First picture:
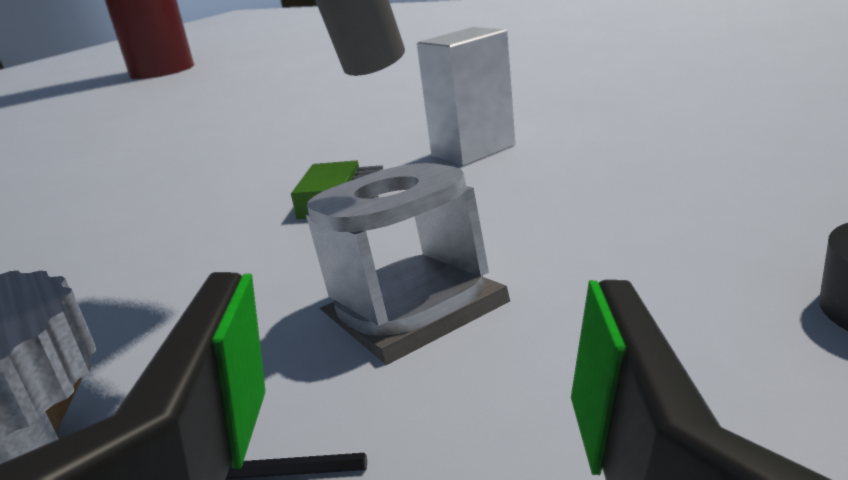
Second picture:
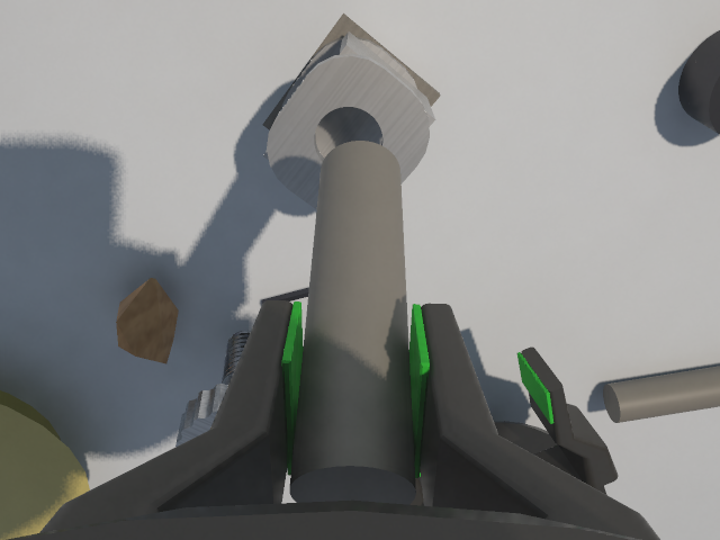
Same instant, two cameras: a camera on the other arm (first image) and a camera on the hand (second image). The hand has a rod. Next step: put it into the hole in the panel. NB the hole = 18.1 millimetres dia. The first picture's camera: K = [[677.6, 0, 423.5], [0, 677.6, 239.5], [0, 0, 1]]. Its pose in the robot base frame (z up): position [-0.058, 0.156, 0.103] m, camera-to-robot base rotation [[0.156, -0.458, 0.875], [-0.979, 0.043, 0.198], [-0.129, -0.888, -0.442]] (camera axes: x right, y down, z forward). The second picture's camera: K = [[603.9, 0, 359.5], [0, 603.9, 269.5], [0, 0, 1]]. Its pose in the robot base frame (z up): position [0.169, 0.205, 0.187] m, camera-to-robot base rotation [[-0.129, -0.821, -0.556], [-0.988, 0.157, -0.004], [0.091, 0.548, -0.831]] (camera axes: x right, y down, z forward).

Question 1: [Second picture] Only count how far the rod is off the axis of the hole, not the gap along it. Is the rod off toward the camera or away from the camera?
toward the camera
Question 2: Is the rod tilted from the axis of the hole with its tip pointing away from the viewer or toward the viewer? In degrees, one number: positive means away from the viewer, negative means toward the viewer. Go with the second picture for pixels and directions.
-18
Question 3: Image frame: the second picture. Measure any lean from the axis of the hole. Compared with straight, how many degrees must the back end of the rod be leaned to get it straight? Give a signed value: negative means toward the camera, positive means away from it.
-18°
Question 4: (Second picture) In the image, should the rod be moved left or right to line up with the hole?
Left
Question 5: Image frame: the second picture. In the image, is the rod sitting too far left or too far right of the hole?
Right
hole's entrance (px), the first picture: (386, 187)
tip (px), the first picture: (374, 59)
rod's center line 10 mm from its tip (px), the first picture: (360, 22)
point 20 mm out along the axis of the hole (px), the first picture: (369, 115)
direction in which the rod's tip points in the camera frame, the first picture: [0.29, 0.75, 0.59]
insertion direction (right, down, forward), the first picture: [0.20, 0.92, 0.34]
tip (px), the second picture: (360, 174)
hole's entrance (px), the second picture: (348, 141)
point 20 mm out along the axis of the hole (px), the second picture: (346, 166)
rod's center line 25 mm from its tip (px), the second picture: (358, 259)
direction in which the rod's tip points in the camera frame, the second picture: [0.02, -0.73, 0.68]
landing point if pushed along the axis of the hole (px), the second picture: (361, 129)
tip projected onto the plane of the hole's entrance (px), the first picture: (401, 182)
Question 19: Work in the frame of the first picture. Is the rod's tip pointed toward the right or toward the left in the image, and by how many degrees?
Toward the right, 8°
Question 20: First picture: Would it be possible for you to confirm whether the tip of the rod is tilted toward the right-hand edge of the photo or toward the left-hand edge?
It is tilted toward the right-hand edge.
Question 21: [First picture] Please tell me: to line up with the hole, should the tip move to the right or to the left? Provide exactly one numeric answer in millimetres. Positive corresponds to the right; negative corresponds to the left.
-4.3
